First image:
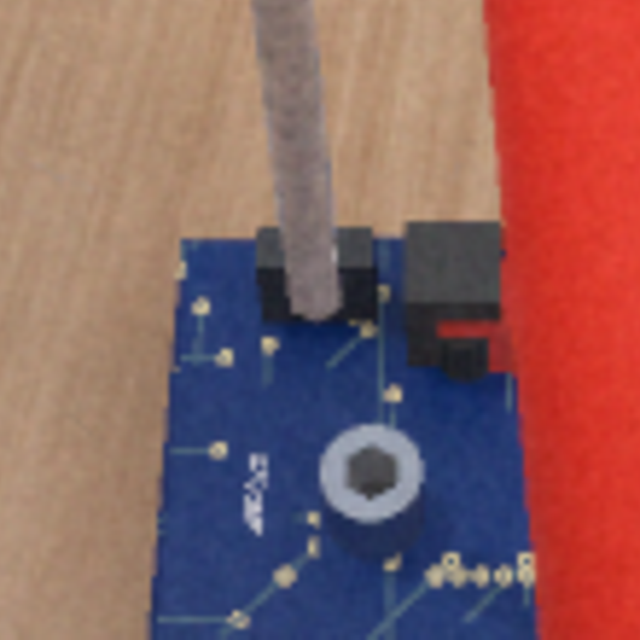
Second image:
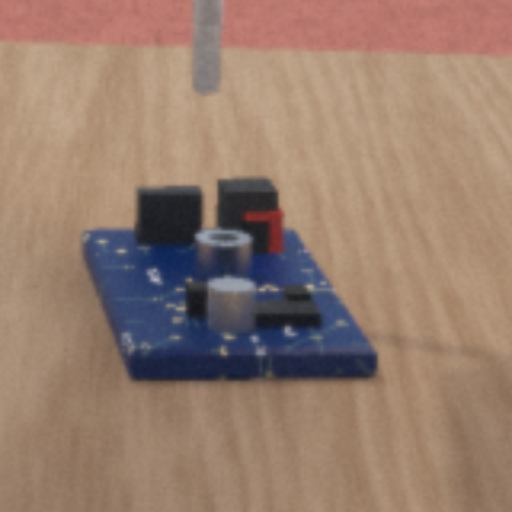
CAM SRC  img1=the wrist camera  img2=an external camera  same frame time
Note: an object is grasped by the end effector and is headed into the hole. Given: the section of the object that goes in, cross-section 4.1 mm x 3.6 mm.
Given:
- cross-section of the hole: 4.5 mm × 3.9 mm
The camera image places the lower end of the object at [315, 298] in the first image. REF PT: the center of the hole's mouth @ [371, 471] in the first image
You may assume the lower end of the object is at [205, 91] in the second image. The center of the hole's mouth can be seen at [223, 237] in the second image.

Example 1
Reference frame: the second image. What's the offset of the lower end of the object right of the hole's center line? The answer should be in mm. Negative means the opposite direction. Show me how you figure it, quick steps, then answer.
Leading end at [205, 91], hole at [223, 237]
Gap along the axis ≈ 20.5 mm
Pushed straight in, it lands at [201, 234]
Its miss has a component of 22.3 px left
Scale that way ≈ 7.22 px/mm
Offset = 22.3 / 7.22 = 3.1 mm
Answer: -3.1
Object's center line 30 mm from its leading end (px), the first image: [285, 34]
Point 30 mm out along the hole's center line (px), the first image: [347, 238]
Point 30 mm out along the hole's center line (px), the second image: [229, 26]
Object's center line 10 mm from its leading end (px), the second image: [207, 20]
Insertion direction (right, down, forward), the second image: [-0.01, 0.99, 0.16]
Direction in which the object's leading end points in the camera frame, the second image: [-0.01, 0.99, 0.15]
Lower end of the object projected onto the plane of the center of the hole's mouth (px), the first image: [334, 453]
